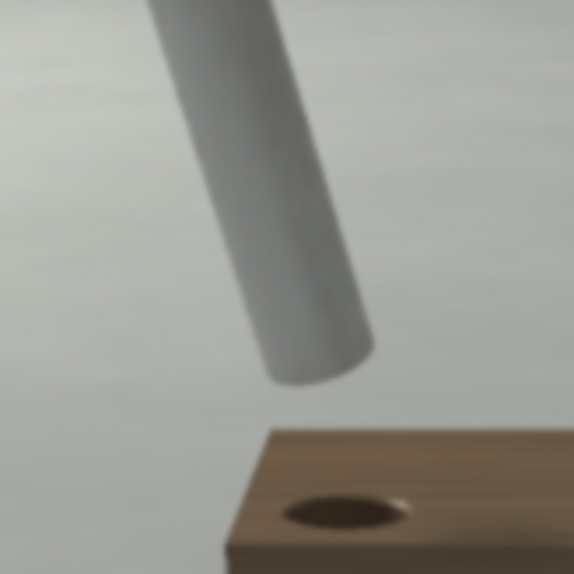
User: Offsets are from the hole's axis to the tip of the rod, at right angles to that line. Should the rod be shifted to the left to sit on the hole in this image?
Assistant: No

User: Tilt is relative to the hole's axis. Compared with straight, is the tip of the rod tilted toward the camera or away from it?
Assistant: The tip is tilted 14° away from the camera.

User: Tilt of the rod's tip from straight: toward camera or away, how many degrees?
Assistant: Away, 14°

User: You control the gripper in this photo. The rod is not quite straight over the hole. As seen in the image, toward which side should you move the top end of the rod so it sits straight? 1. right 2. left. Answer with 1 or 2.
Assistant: 1

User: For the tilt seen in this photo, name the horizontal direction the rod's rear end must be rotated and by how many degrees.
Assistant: Right, 14°

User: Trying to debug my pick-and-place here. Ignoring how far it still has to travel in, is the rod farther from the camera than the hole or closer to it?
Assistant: Farther
